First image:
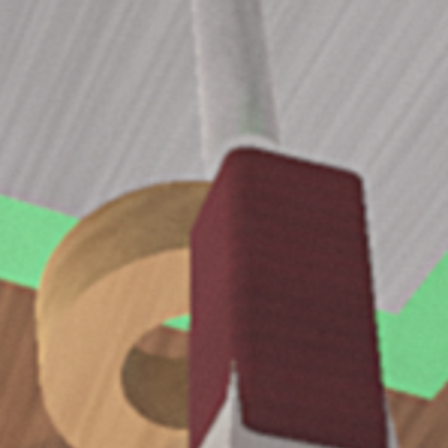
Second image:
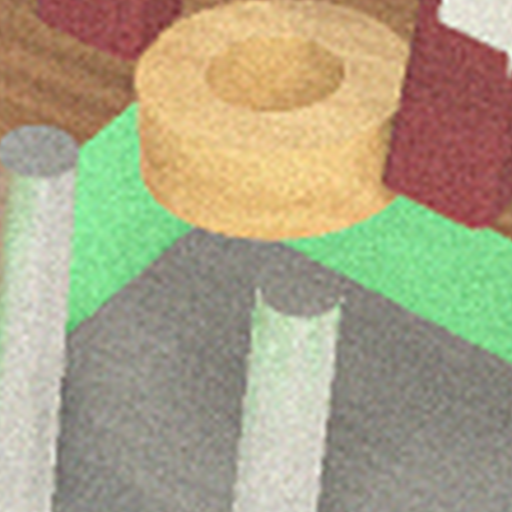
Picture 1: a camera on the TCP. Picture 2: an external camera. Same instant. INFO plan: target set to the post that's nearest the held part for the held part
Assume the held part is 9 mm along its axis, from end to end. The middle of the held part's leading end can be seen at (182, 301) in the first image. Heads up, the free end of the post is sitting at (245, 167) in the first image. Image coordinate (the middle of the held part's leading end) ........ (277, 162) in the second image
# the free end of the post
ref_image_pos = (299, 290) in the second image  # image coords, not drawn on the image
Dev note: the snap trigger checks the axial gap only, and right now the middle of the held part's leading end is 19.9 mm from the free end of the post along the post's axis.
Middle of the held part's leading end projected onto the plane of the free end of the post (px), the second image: (259, 332)
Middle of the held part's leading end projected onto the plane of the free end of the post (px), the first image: (174, 148)
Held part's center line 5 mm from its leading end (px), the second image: (276, 114)
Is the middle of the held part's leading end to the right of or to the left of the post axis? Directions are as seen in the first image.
Left
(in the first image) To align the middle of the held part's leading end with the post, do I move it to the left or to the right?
Right
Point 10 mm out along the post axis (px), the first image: (252, 239)
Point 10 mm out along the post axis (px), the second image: (309, 205)
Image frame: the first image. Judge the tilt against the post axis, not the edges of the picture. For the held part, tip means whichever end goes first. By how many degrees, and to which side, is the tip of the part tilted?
5° to the left
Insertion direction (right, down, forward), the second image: [-0.01, 0.74, 0.67]
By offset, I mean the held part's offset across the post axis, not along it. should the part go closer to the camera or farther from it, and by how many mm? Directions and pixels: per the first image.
farther from the camera, 2.8 mm
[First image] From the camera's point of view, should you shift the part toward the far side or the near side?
The far side
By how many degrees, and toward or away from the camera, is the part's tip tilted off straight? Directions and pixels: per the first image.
7 degrees, away from the camera.
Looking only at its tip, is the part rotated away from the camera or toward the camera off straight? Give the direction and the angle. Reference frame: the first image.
Away from the camera, 7°
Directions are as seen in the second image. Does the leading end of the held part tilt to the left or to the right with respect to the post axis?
Right
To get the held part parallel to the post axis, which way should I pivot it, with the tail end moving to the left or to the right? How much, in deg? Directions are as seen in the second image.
Right, 7°
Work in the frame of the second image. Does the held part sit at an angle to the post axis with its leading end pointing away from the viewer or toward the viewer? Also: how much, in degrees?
Toward, 6°
